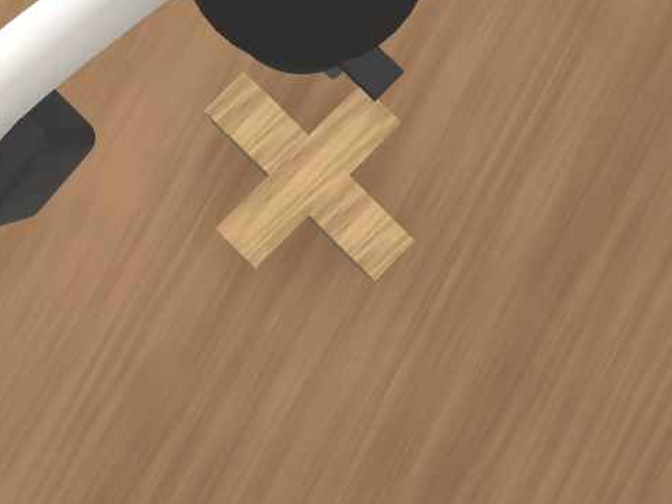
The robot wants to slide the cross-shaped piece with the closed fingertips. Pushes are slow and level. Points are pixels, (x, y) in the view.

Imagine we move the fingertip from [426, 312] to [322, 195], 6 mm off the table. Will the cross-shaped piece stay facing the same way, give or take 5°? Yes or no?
Yes
